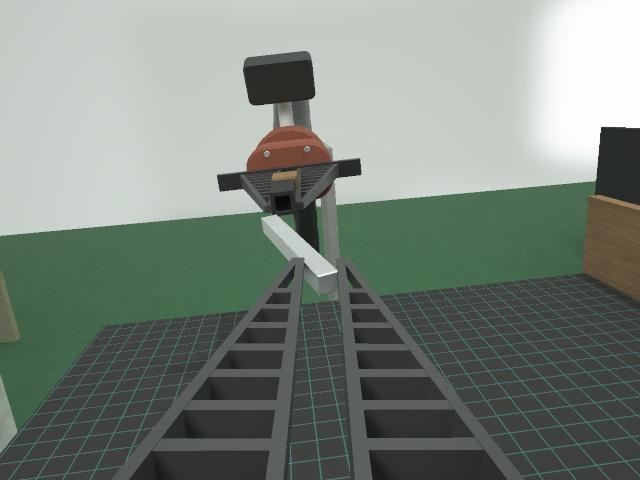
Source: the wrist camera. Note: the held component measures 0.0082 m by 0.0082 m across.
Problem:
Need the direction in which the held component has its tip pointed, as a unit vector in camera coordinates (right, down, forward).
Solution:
[-0.38, -0.30, 0.88]
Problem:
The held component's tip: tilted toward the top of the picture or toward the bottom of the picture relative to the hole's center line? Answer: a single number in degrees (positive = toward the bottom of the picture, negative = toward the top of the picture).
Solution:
-2.1
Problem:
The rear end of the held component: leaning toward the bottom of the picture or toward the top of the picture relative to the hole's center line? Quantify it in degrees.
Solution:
Down, 2.1°
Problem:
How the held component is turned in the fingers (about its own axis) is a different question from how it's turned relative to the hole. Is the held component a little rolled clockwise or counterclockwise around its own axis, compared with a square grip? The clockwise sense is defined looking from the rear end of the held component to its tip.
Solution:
Counterclockwise
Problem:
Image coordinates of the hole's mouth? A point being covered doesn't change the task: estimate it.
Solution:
[282, 203]
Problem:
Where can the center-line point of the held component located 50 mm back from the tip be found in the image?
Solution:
[299, 253]
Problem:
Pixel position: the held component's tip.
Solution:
[269, 223]
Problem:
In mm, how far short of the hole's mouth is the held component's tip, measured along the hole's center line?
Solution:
Can't tell exactly when looking along the axis: roughly 17 to 45 mm. A look from the side would help.
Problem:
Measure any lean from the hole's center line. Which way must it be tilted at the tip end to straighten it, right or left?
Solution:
right
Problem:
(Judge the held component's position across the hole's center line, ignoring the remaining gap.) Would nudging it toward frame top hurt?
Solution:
No
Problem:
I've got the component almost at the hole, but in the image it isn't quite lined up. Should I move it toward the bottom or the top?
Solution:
top
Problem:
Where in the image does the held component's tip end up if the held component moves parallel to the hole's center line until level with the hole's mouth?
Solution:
[272, 214]
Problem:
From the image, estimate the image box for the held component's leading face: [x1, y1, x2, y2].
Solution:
[261, 215, 277, 231]
